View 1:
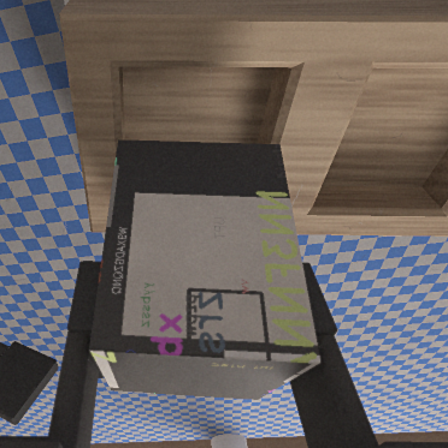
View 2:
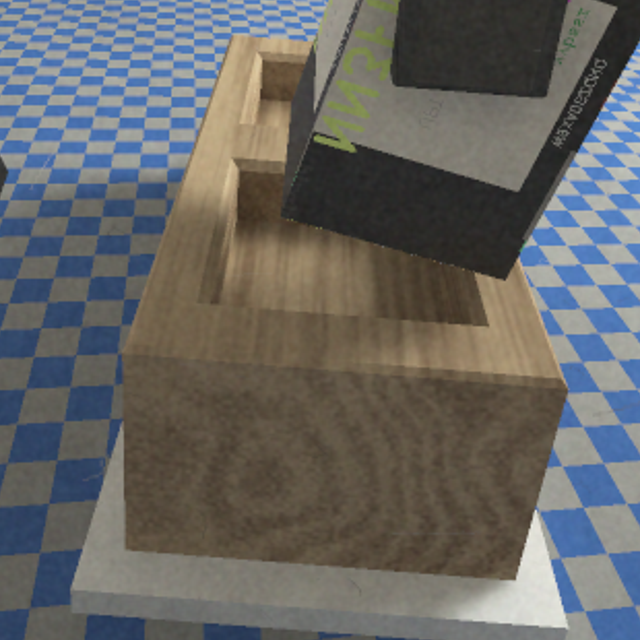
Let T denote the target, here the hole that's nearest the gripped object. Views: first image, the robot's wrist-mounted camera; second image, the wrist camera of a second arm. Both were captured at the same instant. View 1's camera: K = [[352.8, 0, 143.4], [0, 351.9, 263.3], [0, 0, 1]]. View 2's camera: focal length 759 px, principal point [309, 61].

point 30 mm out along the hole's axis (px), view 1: [206, 213]
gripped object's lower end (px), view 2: [386, 182]
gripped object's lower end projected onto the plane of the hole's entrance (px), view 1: [187, 171]
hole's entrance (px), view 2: [340, 229]
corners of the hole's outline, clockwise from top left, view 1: [118, 69], [294, 70], [253, 210], [124, 208]
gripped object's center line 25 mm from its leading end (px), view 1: [190, 269]

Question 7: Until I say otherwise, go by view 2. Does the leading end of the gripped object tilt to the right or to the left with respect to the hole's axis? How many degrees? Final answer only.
14 degrees left

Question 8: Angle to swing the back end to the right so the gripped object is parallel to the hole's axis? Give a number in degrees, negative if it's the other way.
-14
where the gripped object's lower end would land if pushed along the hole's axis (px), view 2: [378, 238]
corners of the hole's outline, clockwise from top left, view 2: [239, 162], [439, 179], [475, 317], [210, 296]
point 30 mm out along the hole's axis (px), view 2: [357, 89]
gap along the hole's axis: 0.012 m
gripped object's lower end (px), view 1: [190, 194]
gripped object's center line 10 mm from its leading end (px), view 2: [405, 138]

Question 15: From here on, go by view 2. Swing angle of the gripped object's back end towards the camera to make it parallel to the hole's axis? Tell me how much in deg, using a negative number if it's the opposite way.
-1
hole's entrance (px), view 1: [196, 150]
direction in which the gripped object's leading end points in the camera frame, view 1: [0.06, -0.87, 0.49]

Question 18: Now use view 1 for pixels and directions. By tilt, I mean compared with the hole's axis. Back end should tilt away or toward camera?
toward
